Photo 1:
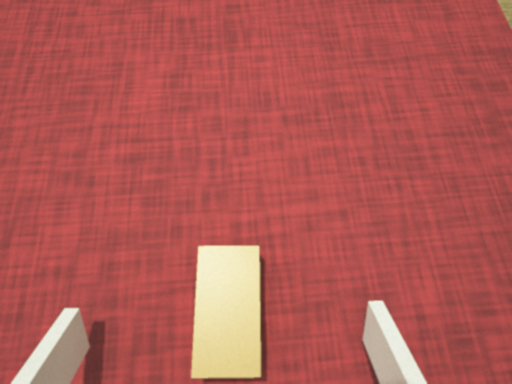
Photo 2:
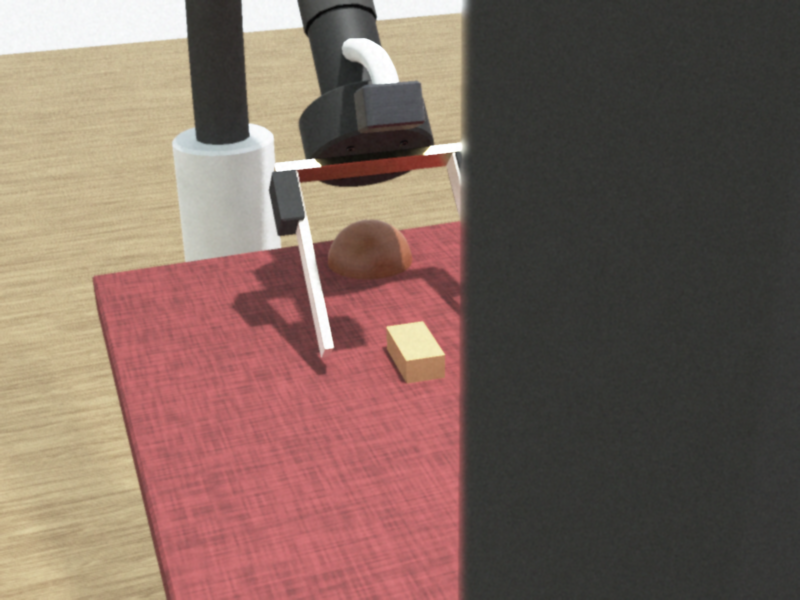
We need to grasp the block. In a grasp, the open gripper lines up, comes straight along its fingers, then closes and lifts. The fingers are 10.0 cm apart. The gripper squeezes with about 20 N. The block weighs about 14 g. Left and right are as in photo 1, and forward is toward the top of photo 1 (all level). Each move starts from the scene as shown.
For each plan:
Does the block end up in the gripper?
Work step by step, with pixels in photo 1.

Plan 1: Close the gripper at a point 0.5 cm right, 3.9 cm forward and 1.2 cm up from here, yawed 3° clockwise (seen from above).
Open fingertips: (103, 205) and (375, 213)
Their height above the table: 2.5 cm
Way in: clear.
Between the pads: nothing. They close 0.6 cm to the side of it.
Answer: No

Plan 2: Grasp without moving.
Open fingertips: (84, 328) and (365, 321)
Their height above the table: 1.3 cm
Way in: clear.
The fingers overlap it by 1.2 cm from their tips.
Width at the pads: 2.2 cm
Once gripped, the pads press on it head-on.
Weight: about 14 g
Center of mass: (229, 308)
The pads can hold that.
Answer: Yes

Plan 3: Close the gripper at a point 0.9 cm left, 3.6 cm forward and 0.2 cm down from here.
Open fingertips: (82, 231) and (330, 226)
Their height above the table: 1.1 cm
Way in: clear.
The fingers overlap it by 1.5 cm from their tips.
Width at the pads: 2.4 cm
Once gripped, the pads press on it about 5° from head-on.
Weight: about 14 g
Center of mass: (229, 308)
The pads can hold that.
Answer: Yes

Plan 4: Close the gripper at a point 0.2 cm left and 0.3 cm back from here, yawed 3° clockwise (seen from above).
Open fingertips: (79, 327) and (361, 336)
Their height above the table: 1.2 cm
Way in: clear.
The fingers overlap it by 1.2 cm from their tips.
Width at the pads: 2.2 cm
Once gripped, the pads press on it head-on.
Weight: about 14 g
Center of mass: (229, 308)
The pads can hold that.
Answer: Yes

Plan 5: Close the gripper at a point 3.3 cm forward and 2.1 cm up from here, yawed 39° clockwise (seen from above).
Open fingertips: (120, 138) and (351, 313)
Their height above the table: 3.3 cm
Way in: clear.
Between the pads: nothing. They close 1.7 cm to the side of it.
Answer: No
